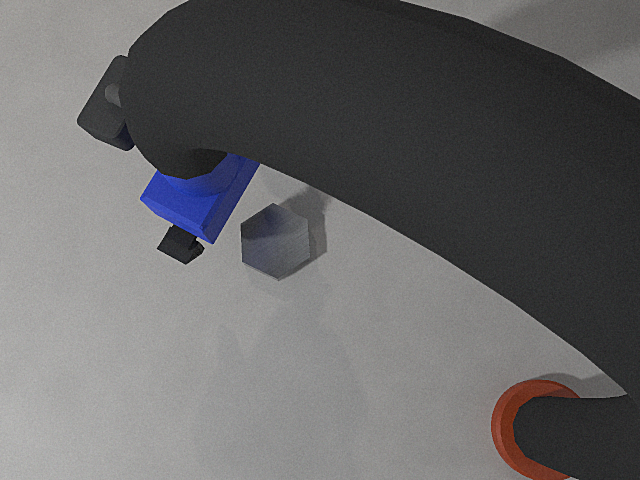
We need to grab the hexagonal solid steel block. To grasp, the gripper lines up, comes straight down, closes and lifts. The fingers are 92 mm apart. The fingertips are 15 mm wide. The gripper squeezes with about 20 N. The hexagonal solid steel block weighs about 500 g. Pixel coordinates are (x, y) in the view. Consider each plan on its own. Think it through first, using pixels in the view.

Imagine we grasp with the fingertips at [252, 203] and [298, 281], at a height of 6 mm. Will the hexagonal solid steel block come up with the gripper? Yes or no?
Way in: clear.
The fingers overlap it by 11 mm from their tips.
Width at the pads: 66 mm
Once gripped, the pads press on it head-on.
Weight: about 500 g
Center of mass: [275, 242], 2 mm horizontally from the middle of where it's gripped
The pads can hold that.
Answer: Yes

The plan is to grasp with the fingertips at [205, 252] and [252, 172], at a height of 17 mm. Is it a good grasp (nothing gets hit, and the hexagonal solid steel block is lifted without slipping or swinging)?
Way in: clear.
Between the pads: nothing. They close 8 mm to the side of it.
Answer: No.

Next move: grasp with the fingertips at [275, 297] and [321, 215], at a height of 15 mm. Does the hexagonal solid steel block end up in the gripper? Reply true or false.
Way in: clear.
The fingers overlap it by 2 mm from their tips.
They meet a corner or a slope.
That's too steep for friction to hold.
Answer: false

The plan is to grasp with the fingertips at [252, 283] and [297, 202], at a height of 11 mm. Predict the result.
Way in: clear.
The fingers overlap it by 6 mm from their tips.
Width at the pads: 65 mm
Once gripped, the pads press on it head-on.
Weight: about 500 g
Center of mass: [275, 242], 0 mm horizontally from the middle of where it's gripped
The pads can hold that.
Answer: It's held firmly, and lifts cleanly.

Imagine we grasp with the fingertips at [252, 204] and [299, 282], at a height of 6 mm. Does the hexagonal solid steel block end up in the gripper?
Way in: clear.
The fingers overlap it by 11 mm from their tips.
Width at the pads: 66 mm
Once gripped, the pads press on it head-on.
Weight: about 500 g
Center of mass: [275, 242], 2 mm horizontally from the middle of where it's gripped
The pads can hold that.
Answer: Yes.

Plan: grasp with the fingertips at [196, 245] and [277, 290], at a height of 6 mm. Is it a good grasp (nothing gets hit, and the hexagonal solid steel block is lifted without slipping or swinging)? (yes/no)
Way in: clear.
The fingers overlap it by 11 mm from their tips.
They only catch its edge, so the first finger pushes it aside.
Answer: no
